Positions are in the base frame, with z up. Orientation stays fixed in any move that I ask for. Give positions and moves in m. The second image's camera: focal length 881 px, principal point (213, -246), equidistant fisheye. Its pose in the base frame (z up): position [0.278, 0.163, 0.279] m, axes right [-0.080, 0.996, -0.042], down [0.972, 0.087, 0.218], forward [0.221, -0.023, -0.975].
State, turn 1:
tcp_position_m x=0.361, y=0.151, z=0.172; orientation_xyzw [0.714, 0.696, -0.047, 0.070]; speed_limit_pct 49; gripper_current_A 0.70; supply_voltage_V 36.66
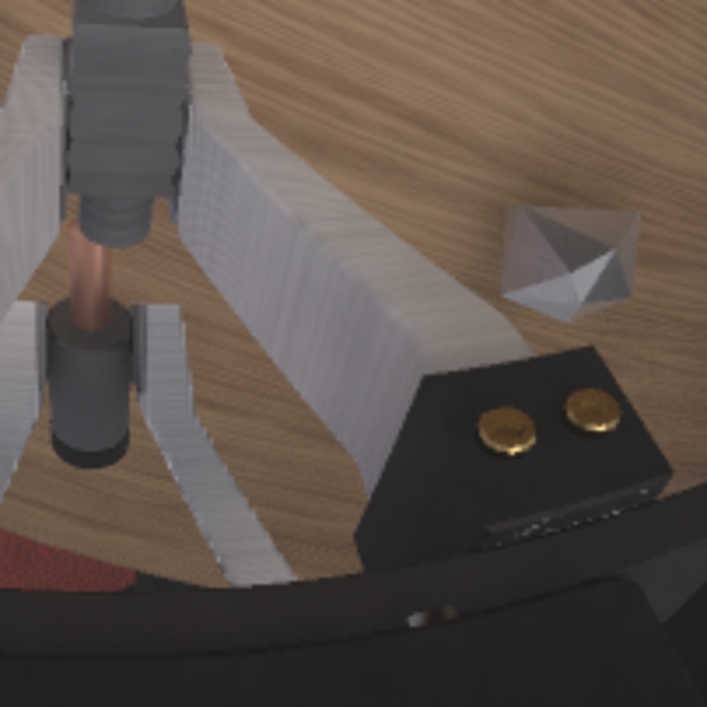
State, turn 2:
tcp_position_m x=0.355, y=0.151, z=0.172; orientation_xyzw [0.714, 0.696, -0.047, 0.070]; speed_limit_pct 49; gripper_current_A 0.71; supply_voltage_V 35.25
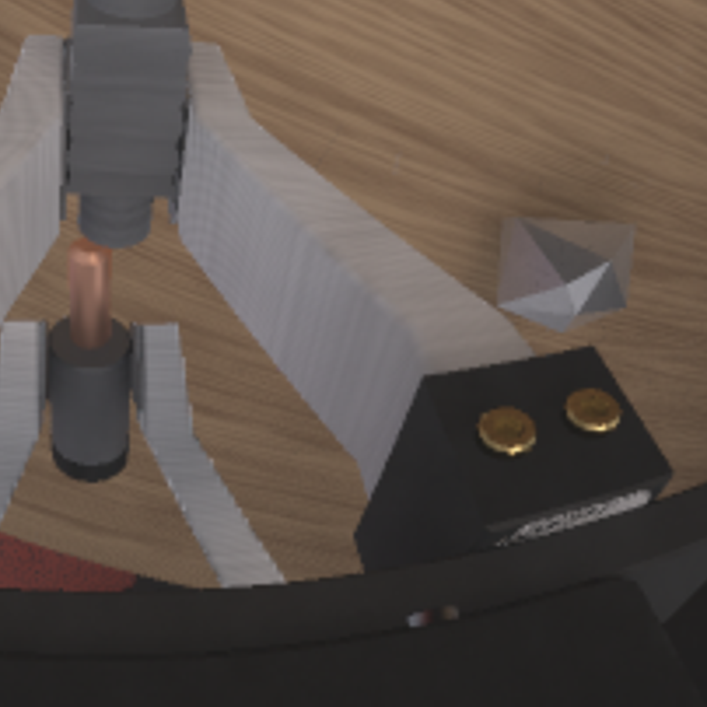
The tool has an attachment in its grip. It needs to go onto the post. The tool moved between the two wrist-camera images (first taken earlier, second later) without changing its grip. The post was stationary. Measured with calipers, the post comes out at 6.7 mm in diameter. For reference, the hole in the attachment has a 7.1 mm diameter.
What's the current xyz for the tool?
x=0.355, y=0.151, z=0.172
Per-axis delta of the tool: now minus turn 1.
x=-0.006, y=0.000, z=0.000
